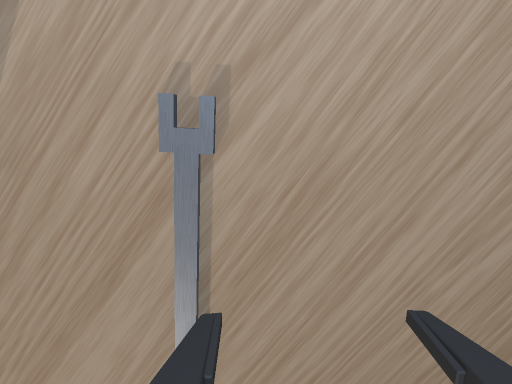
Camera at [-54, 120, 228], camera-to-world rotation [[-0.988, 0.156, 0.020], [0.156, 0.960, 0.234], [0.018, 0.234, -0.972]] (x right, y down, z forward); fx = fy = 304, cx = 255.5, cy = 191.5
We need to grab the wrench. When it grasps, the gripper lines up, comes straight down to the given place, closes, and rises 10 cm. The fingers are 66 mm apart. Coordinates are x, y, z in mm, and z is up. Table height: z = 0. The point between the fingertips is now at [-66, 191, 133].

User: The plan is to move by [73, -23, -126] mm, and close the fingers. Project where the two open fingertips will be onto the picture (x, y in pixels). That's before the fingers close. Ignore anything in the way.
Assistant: [135, 198] and [224, 197]

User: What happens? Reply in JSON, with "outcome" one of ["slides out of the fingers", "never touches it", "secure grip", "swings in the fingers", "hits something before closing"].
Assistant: {"outcome": "secure grip"}

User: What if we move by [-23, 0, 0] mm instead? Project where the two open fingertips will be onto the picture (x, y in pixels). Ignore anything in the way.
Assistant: [287, 308] and [470, 305]

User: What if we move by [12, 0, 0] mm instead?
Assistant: [189, 322] and [372, 320]

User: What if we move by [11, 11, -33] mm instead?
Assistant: [210, 296] and [349, 294]

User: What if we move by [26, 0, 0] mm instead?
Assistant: [149, 328] and [332, 326]
